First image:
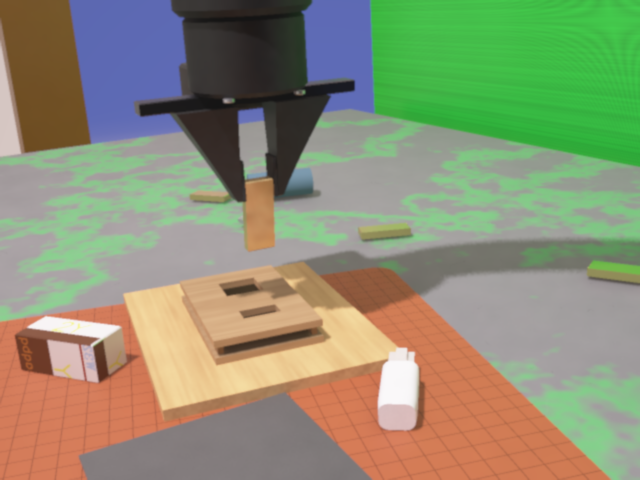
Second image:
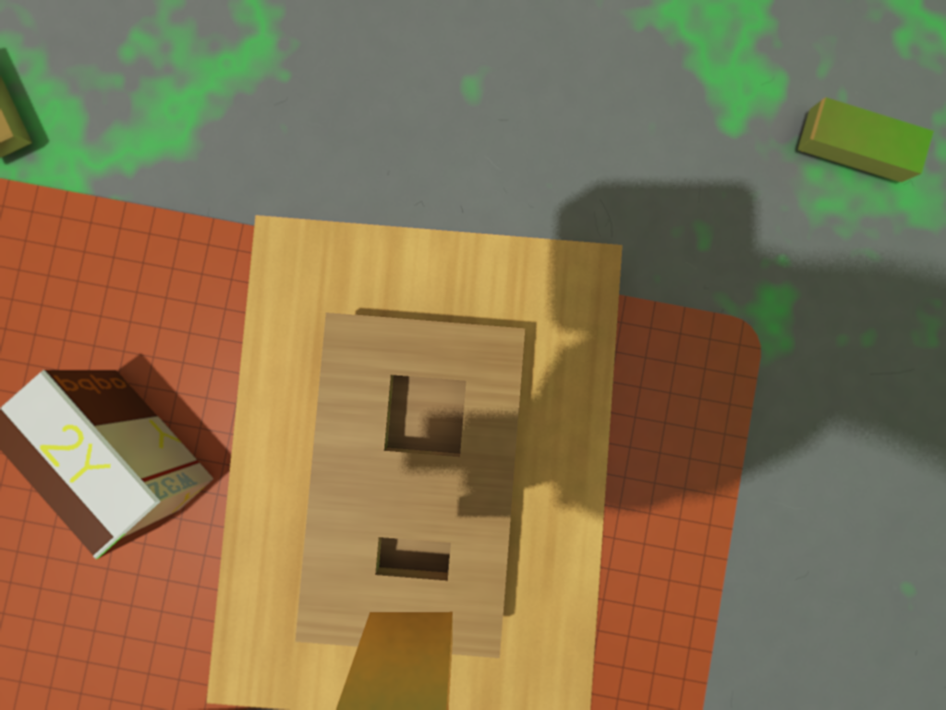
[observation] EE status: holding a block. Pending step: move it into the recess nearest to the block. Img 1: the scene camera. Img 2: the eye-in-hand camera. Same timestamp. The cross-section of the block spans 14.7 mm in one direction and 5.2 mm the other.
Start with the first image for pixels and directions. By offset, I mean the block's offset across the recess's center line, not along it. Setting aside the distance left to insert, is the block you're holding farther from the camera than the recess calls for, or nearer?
Farther
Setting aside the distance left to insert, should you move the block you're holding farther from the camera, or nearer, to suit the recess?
Nearer
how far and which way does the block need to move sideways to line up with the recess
3 mm left
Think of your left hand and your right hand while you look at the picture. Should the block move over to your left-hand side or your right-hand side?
It should move over to the left-hand side.
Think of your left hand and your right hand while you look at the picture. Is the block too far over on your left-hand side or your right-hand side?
It's too far over on the right-hand side.
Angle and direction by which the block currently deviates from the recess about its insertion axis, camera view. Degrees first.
5° counterclockwise
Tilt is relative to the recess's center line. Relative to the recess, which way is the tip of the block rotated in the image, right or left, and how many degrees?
Left, 2 degrees
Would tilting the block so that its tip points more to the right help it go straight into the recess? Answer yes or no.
yes
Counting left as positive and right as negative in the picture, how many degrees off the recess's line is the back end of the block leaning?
-2°
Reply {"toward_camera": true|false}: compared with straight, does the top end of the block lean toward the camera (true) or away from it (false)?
{"toward_camera": true}
